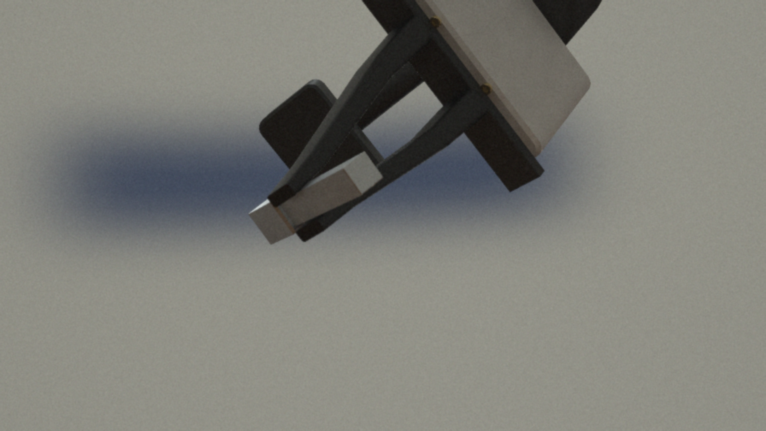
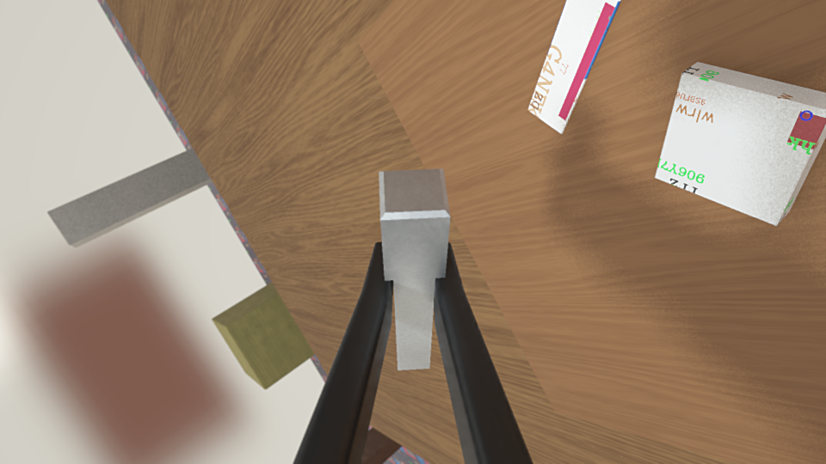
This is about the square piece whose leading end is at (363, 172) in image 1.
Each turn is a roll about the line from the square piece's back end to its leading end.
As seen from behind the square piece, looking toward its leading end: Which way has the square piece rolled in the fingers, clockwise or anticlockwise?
anticlockwise
